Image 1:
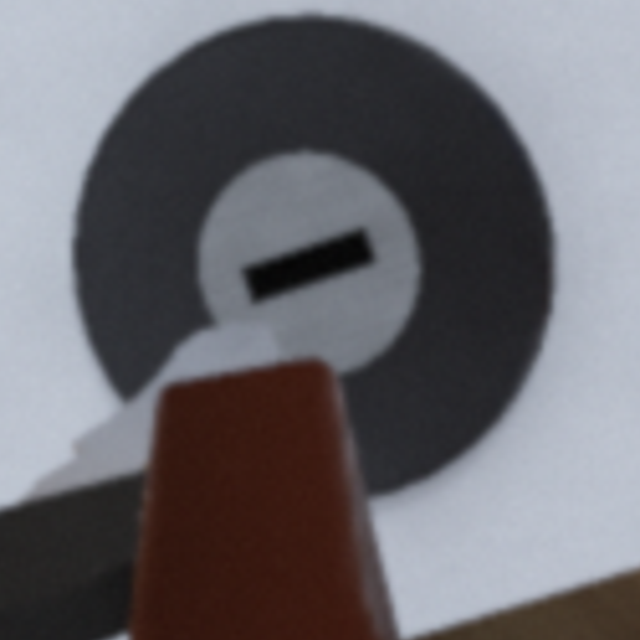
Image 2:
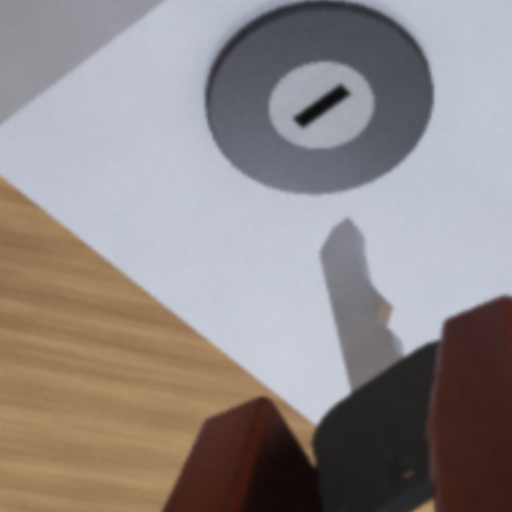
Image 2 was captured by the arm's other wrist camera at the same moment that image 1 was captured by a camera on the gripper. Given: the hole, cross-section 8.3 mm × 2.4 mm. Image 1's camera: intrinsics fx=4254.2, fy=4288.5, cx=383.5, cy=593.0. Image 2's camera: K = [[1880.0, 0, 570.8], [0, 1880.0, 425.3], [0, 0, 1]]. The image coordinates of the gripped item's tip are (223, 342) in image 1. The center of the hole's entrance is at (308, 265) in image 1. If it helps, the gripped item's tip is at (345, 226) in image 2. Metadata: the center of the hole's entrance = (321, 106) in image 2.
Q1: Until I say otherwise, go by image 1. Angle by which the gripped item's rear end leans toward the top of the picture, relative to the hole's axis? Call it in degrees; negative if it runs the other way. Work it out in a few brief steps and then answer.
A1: Tip at (223, 342)
30 mm back along its center line: (69, 511)
If it were straight, that would be at (93, 456)
The difference has a component of 56.4 px toward the bottom of the picture
At about 20.0 px/mm, that's 56.4 / 20.0 = 2.8 mm
Its rear end leans asin(2.8 / 30) = 5° that way, so its tip points toward the top of the picture
So: -5
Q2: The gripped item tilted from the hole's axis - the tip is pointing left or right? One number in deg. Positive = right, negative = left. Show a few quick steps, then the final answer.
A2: Tip at (223, 342)
30 mm back along its center line: (69, 511)
If it were straight, that would be at (93, 456)
The difference has a component of 26.2 px left
At about 19.78 px/mm, that's 26.2 / 19.78 = 1.3 mm
Its rear end leans asin(1.3 / 30) = 2° that way, so its tip points right
So: 2
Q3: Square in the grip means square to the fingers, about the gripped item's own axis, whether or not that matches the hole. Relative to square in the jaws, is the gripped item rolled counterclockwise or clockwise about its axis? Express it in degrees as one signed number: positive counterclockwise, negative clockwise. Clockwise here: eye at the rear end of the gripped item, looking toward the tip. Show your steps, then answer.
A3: Across its tip, its midline runs from (217, 326) to (228, 358)
Square in the fingers, that would run from (219, 326) to (226, 358)
So it's rolled about 7° counterclockwise
So: 7
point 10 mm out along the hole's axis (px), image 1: (276, 294)
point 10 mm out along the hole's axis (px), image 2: (331, 151)
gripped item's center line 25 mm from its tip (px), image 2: (375, 346)
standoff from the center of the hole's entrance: 25.3 mm
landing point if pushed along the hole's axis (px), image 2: (320, 106)
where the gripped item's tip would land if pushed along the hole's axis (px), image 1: (310, 266)
